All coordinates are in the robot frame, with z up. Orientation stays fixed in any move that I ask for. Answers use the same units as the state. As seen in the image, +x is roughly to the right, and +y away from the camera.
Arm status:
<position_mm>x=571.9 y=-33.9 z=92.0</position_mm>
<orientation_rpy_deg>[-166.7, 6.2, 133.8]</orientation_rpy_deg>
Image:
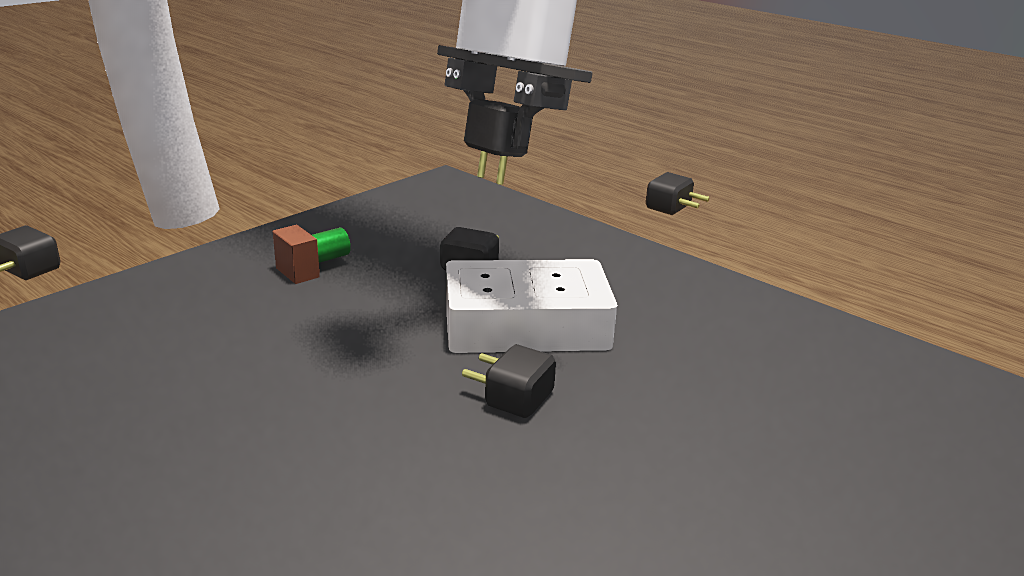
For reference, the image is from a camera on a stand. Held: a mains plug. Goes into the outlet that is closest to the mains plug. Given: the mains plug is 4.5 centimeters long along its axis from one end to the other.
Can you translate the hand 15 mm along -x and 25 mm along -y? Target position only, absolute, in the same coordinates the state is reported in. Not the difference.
x=556.9 y=-58.9 z=92.0
